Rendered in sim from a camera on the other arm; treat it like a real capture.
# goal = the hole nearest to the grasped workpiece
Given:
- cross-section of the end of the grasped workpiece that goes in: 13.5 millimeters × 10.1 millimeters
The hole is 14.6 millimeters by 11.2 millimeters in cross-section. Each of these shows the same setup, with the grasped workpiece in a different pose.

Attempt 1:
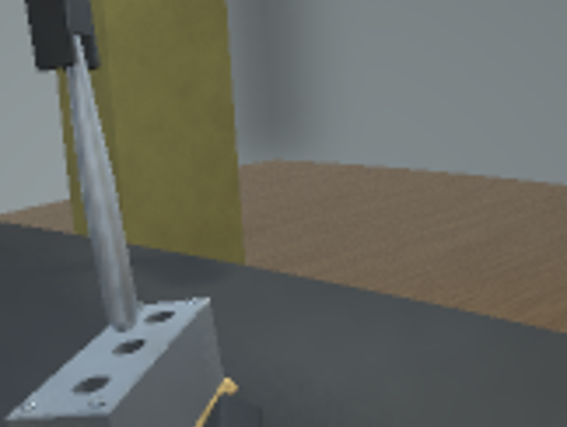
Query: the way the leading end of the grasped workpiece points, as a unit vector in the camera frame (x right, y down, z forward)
[0.15, 0.93, 0.34]

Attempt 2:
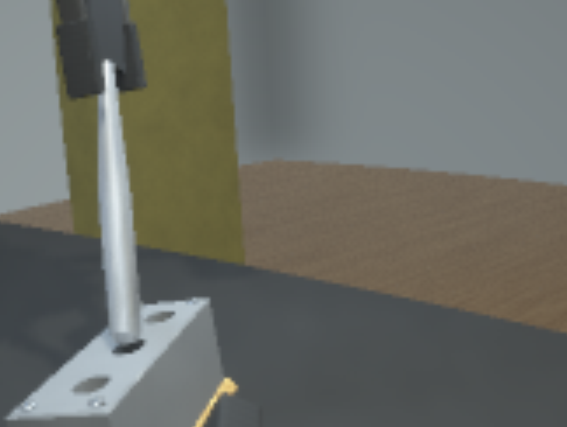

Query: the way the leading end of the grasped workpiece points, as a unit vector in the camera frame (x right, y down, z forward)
[0.09, 0.99, 0.06]

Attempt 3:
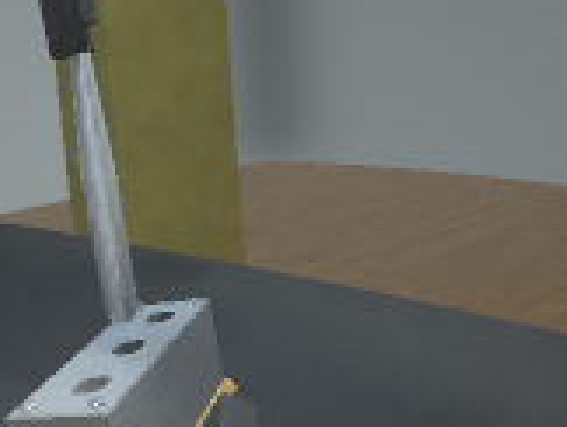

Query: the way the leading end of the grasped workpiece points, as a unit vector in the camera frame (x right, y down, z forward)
[0.14, 0.95, 0.29]
